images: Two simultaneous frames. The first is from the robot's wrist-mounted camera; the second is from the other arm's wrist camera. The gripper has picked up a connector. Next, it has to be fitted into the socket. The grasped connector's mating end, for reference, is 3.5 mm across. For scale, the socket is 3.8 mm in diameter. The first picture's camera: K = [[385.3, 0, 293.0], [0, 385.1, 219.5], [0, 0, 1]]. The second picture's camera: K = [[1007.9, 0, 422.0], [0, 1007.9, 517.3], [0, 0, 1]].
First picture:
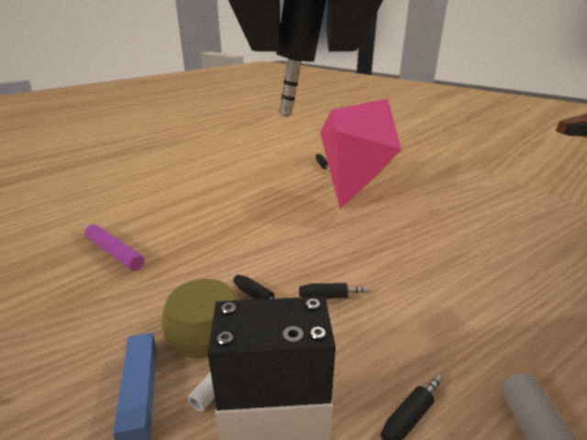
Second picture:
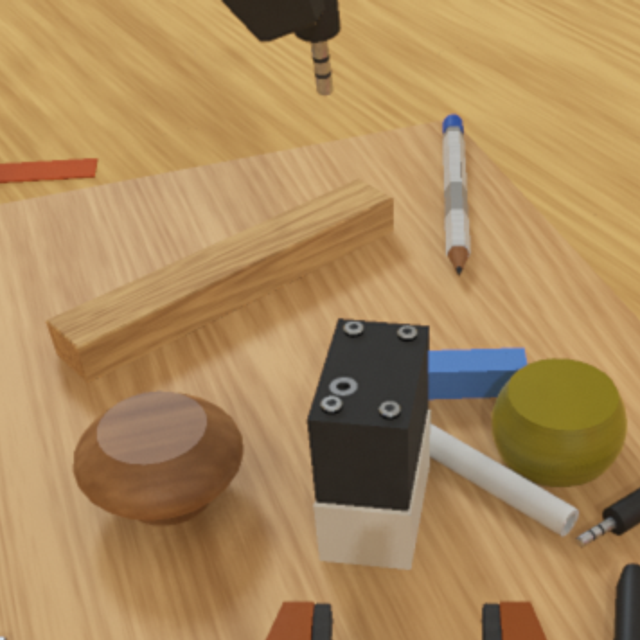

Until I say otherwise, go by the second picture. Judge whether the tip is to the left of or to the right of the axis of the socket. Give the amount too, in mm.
right, 1 mm
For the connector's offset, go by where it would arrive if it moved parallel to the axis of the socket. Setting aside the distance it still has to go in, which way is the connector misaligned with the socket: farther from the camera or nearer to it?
Farther
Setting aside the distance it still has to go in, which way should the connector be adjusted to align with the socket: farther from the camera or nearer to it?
Nearer
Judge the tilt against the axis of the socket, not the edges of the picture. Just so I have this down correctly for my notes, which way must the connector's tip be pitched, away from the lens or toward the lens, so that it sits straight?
Toward
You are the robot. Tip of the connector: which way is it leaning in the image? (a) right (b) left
a
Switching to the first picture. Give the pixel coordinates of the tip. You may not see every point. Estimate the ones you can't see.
(285, 115)
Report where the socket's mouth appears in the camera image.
(293, 333)
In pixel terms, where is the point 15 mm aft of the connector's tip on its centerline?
(295, 52)
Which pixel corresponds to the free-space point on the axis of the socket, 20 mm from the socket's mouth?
(293, 289)
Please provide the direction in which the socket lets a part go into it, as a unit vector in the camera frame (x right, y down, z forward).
[0.00, 0.87, 0.49]
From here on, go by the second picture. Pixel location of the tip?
(325, 92)
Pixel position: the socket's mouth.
(343, 386)
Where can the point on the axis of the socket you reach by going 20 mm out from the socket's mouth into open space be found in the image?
(339, 324)
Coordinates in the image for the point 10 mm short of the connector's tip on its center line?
(319, 47)
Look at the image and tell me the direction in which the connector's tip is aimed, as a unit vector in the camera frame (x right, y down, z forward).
[0.03, 0.54, 0.84]
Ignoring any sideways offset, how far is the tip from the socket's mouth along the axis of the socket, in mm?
77 mm
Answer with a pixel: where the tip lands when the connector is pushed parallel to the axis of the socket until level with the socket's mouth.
(345, 381)
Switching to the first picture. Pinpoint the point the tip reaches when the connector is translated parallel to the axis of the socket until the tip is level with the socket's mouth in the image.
(287, 333)
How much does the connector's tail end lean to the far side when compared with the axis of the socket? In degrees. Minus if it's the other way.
0
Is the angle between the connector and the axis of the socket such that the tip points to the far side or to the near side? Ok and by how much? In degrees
0°
